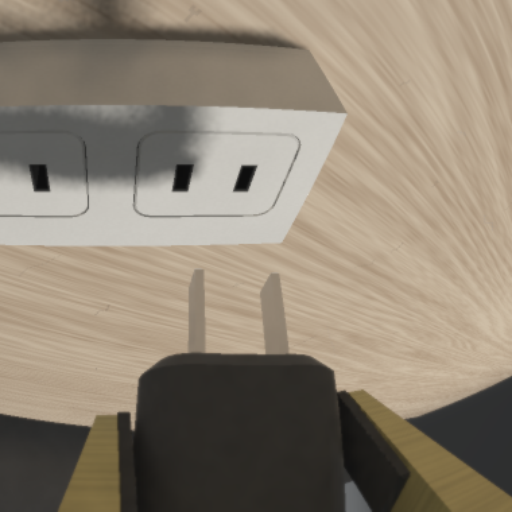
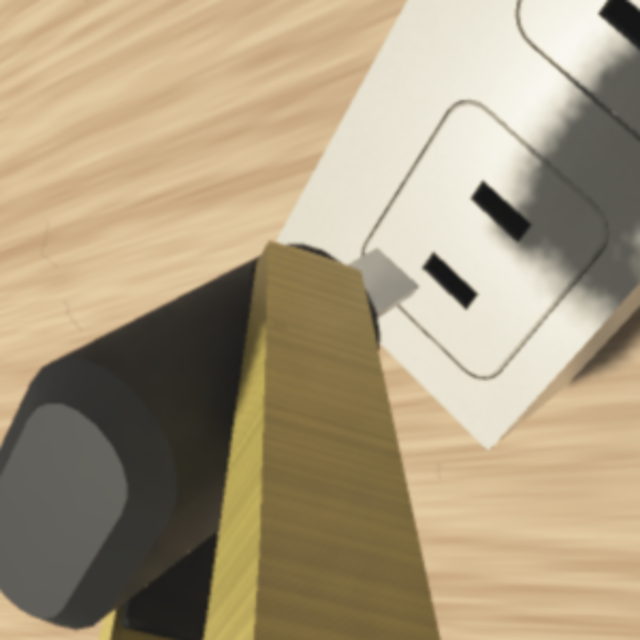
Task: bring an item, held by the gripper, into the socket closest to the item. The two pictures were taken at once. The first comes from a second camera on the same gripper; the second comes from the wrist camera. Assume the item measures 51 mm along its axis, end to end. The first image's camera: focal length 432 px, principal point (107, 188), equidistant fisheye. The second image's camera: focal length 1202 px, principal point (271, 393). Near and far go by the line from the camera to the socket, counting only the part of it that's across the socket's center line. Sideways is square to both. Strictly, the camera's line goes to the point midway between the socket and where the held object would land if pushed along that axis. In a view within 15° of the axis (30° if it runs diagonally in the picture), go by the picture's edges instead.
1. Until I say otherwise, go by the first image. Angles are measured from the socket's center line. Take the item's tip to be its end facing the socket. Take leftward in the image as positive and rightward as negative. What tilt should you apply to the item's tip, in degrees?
5°
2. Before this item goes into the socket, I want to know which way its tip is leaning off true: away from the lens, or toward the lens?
Away from the lens
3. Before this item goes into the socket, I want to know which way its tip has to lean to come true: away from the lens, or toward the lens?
Toward the lens
